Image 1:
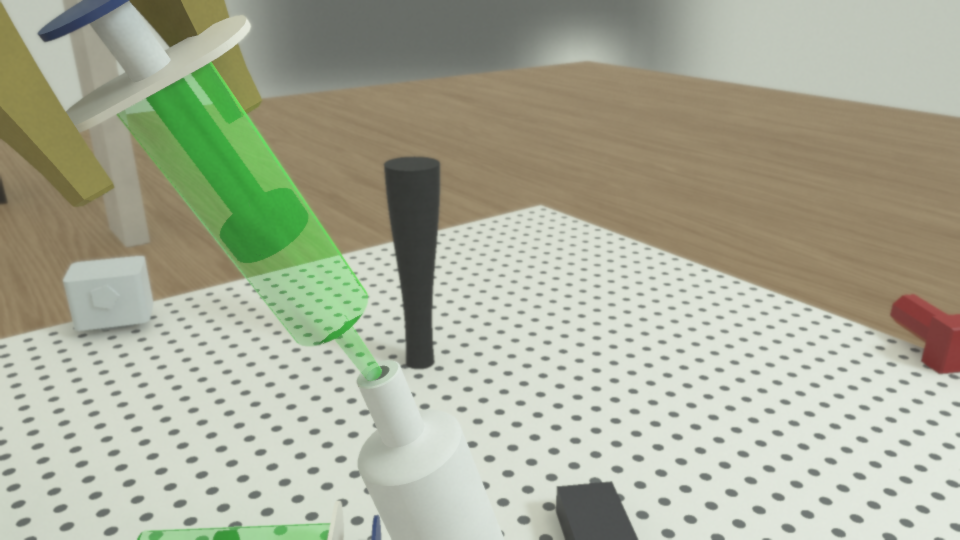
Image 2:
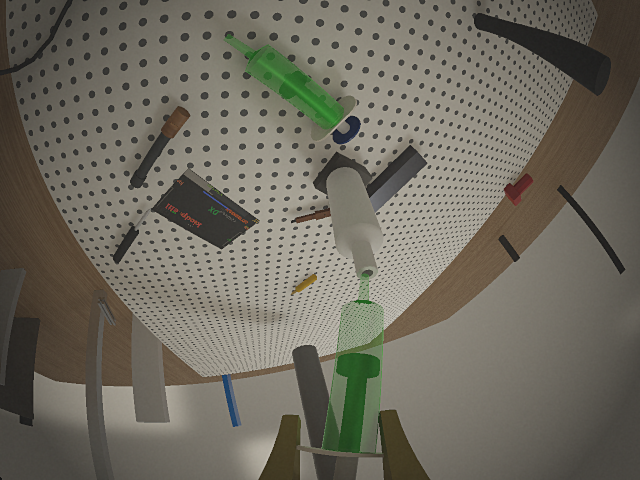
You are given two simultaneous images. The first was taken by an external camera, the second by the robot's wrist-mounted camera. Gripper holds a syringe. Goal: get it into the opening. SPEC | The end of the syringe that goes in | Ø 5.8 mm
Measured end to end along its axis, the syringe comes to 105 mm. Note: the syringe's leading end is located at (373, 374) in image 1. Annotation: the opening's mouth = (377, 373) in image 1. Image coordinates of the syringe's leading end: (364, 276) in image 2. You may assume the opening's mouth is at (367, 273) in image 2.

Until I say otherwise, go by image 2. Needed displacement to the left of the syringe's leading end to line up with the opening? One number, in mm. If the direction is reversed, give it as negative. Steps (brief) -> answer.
Tip at (364, 276), opening at (367, 273)
Gap along the axis ≈ 1.0 mm
Pushed straight in, it lands at (364, 274)
Its miss has a component of 3.4 px to the left
Scale that way ≈ 1.82 px/mm
Offset = 3.4 / 1.82 = 1.9 mm
=> -1.9
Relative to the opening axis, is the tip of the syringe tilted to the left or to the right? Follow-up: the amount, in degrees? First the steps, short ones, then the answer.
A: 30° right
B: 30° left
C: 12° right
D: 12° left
Tip at (364, 276)
50 mm back along its center line: (358, 364)
If it were straight, that would be at (383, 362)
The difference has a component of 24.3 px to the left
At about 2.3 px/mm, that's 24.3 / 2.3 = 10.6 mm
Its rear end leans asin(10.6 / 50) = 12° that way, so its tip points to the right
=> C
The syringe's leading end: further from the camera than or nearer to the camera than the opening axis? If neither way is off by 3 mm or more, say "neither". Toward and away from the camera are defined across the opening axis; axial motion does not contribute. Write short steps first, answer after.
Image 2: tip at (364, 276), opening at (367, 273)
Image 1: tip at (373, 374), opening at (377, 373)
Let g be the gap along the axis, d the offset away from image 2's camera, and s the offset to the right in image 2
s ≈ -1.8 mm
In image 2 it looks 1.0 mm out along the axis: 0.78 g + 0.62 d + 0.01 s = 1.0
In image 1 it looks 0.1 mm out along the axis: 0.87 g - 0.36 d + 0.35 s = 0.1
Solving: g = 1.0 mm, d = 0.4 mm
=> neither
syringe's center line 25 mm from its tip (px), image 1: (324, 307)
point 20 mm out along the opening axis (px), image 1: (350, 309)
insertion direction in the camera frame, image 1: [0.28, 0.85, 0.44]
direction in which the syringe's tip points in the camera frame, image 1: [0.39, 0.72, 0.57]
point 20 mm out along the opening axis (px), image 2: (374, 303)
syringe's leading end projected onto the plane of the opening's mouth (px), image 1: (375, 377)
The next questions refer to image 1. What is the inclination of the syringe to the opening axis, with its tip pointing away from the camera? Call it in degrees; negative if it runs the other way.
7
